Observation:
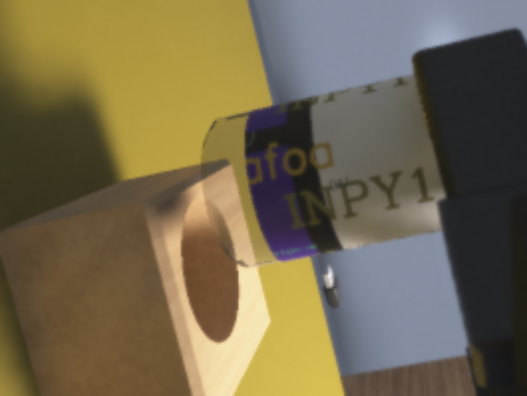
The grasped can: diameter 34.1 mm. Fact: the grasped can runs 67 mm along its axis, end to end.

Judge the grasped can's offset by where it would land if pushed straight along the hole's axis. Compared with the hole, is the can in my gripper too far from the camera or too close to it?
It's too close to the camera.
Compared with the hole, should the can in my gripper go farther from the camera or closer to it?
It should go farther from the camera.
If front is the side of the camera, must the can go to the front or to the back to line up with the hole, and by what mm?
To the back, 14.1 mm.
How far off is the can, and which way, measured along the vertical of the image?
16.3 mm toward the top
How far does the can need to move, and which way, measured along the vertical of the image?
16.3 mm toward the bottom
